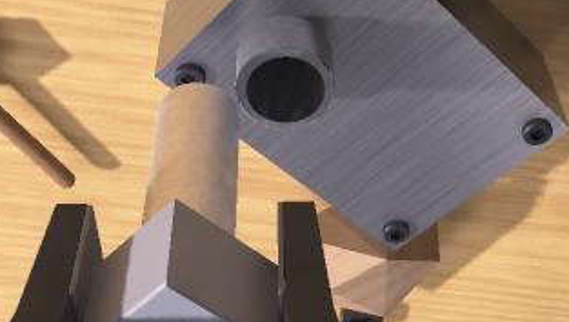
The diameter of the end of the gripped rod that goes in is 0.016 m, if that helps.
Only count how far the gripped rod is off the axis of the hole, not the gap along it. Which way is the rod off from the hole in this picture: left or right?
left
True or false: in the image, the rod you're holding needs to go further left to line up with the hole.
False
